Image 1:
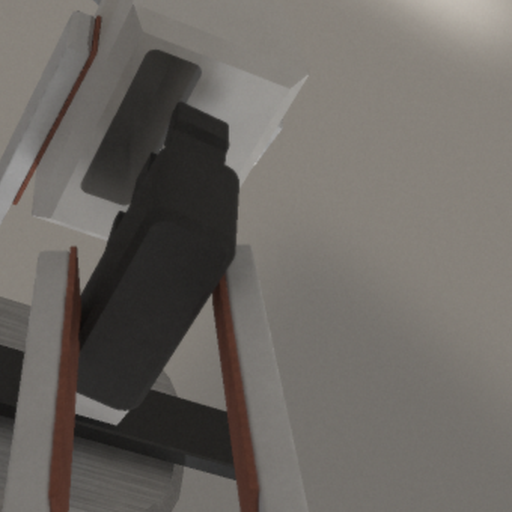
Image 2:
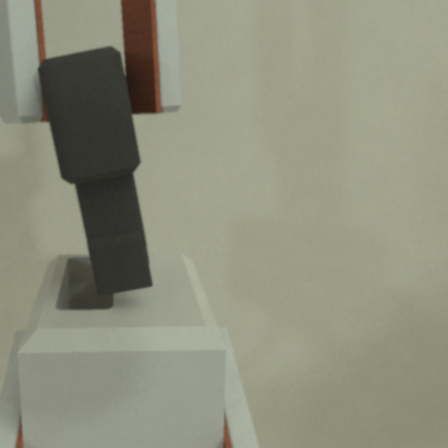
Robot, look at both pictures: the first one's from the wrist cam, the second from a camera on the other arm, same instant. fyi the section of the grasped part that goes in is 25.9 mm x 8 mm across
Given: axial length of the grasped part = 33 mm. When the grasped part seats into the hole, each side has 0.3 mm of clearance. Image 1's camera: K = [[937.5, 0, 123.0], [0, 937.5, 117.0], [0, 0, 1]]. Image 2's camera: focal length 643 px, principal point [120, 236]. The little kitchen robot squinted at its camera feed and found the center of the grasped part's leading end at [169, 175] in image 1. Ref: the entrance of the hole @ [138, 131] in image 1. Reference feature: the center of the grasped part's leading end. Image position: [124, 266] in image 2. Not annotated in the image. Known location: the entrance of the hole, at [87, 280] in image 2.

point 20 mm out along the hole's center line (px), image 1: [144, 214]
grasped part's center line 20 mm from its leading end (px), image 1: [154, 254]
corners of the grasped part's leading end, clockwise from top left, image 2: [102, 250], [146, 242], [153, 286], [98, 296]

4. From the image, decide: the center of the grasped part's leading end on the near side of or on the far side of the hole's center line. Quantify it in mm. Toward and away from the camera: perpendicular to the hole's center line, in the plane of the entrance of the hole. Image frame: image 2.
3.5 mm to the near side

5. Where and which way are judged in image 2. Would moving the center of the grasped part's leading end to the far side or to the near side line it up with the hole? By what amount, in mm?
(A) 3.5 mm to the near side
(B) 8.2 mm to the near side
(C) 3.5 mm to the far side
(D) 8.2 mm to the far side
C
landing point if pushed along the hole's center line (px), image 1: [167, 162]

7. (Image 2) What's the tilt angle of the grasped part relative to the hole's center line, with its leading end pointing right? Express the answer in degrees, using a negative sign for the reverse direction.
10

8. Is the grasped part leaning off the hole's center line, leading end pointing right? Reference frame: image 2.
yes

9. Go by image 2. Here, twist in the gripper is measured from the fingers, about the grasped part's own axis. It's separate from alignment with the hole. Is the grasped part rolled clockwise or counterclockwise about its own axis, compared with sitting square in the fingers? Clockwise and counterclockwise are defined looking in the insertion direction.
clockwise
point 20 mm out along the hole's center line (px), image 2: [84, 160]

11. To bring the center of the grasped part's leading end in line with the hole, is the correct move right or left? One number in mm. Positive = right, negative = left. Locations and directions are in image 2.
-6.1
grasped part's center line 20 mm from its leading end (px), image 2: [100, 143]
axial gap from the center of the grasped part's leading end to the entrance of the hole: 3.4 mm
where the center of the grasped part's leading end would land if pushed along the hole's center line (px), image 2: [125, 286]
